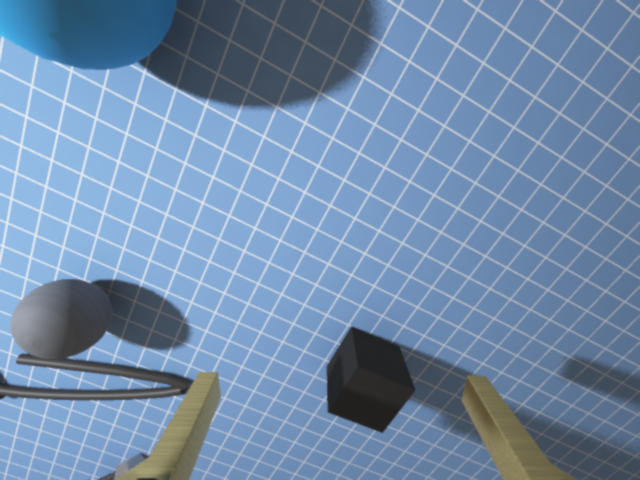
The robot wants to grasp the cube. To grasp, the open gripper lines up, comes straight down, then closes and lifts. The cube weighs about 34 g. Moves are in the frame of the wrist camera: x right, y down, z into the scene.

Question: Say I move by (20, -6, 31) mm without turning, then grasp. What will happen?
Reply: It slips out as the fingers close.

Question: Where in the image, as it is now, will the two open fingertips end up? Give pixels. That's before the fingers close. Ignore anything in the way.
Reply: (275, 345) and (472, 348)

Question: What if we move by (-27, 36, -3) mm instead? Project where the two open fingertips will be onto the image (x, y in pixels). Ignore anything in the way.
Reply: (153, 473) and (403, 477)

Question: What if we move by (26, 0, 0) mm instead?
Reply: (278, 385) and (523, 388)

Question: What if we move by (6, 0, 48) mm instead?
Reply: (255, 346) and (434, 348)
